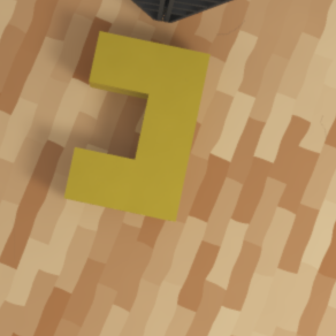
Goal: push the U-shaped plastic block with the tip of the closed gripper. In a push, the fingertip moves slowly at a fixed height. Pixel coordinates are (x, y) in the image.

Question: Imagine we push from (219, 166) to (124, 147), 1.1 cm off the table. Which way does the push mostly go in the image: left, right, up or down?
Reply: left

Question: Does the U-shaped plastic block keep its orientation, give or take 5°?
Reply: No.
